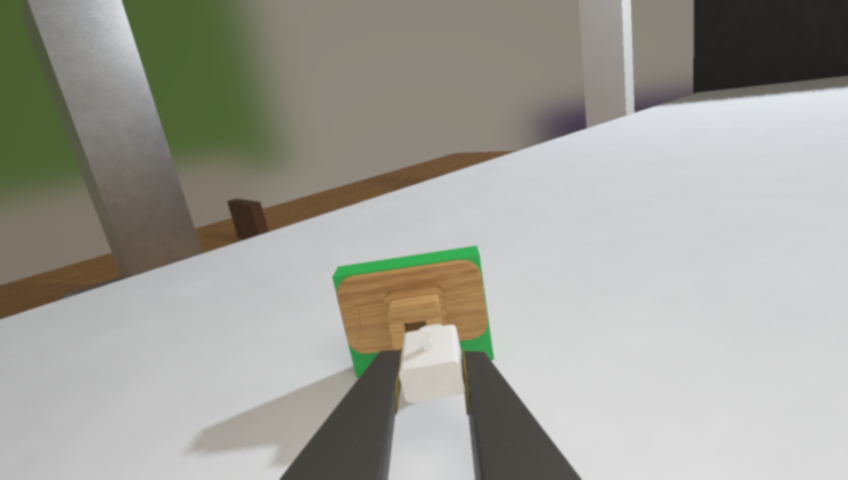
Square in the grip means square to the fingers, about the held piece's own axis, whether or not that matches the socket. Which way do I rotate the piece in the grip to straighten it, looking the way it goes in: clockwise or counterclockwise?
clockwise
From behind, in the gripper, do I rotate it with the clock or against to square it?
with
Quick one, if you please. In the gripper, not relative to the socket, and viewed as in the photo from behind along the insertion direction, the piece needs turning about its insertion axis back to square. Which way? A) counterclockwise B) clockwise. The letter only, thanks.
B
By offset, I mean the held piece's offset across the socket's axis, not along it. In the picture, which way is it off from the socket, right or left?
right
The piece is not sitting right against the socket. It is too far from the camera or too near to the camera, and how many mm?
Too near to the camera, by 3 mm.
